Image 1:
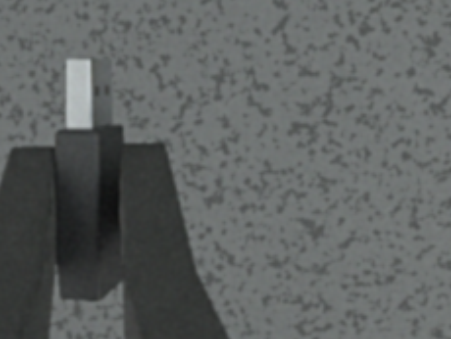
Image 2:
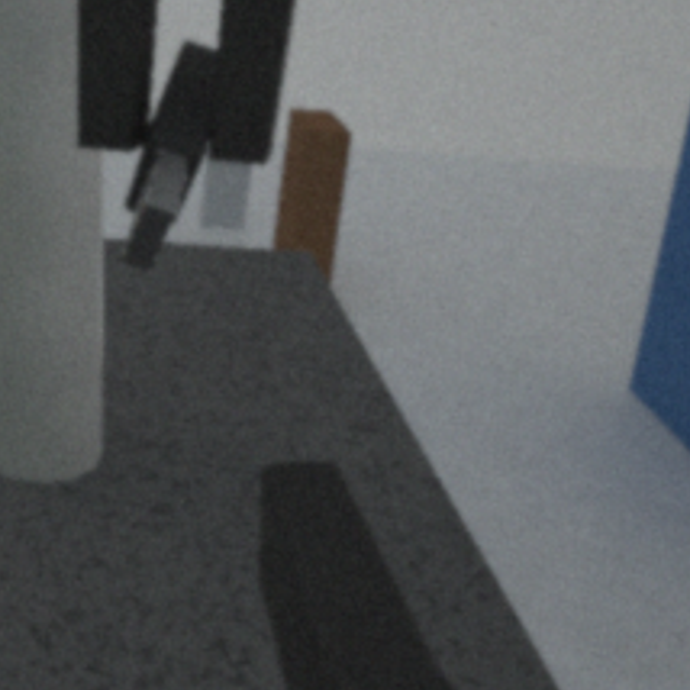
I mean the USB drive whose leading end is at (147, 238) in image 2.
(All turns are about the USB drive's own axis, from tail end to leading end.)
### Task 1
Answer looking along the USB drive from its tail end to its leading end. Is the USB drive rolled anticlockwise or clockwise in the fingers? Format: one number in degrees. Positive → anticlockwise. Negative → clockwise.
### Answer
+18
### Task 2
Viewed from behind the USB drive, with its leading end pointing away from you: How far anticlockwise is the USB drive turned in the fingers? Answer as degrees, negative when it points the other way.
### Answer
+18
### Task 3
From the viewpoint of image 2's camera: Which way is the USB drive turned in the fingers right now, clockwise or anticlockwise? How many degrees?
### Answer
Clockwise, 18 degrees
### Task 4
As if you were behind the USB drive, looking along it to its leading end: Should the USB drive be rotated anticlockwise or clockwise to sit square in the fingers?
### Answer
Clockwise
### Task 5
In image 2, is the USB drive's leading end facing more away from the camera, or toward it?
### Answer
Toward
